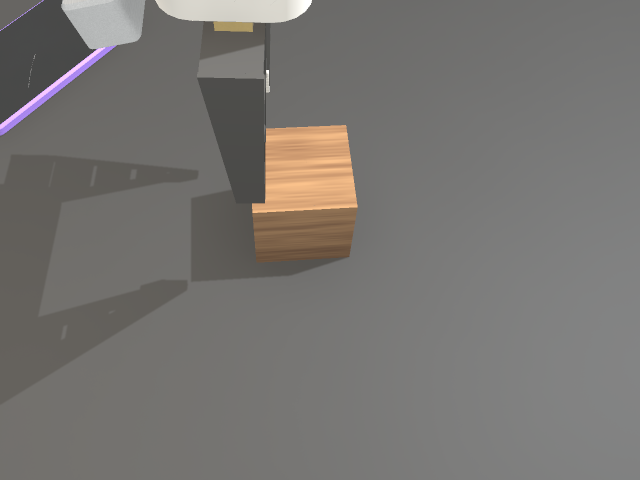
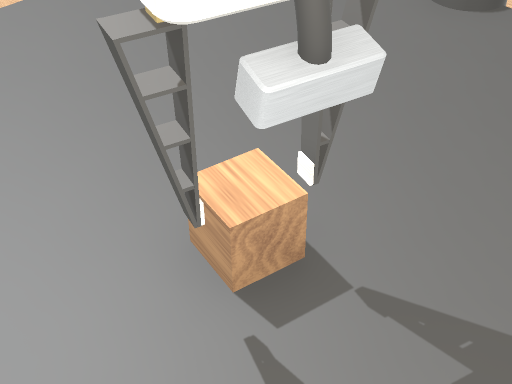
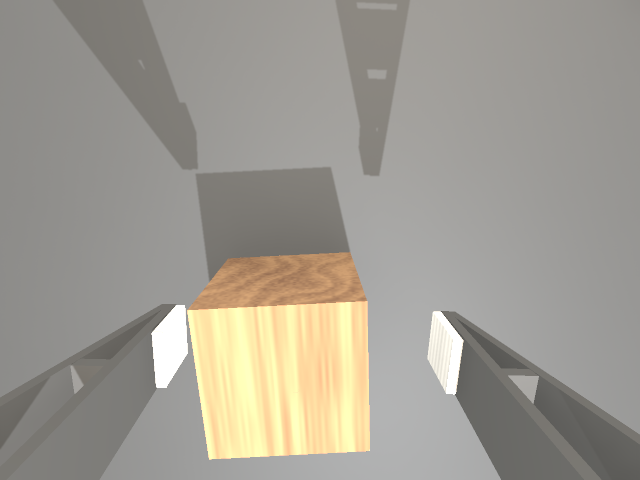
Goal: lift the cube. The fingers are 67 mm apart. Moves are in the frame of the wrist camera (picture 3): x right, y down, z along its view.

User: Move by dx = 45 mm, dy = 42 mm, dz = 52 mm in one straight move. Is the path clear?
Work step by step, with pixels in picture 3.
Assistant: Path of the gripper's tip: (309, 332) to (419, 401)
Height above the table: 68 mm to 28 mm
After 25 mm, a finger hits the cube at (244, 376).
Answer: No.

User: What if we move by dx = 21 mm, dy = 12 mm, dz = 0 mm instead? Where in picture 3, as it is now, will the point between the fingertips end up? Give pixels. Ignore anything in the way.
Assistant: (383, 374)
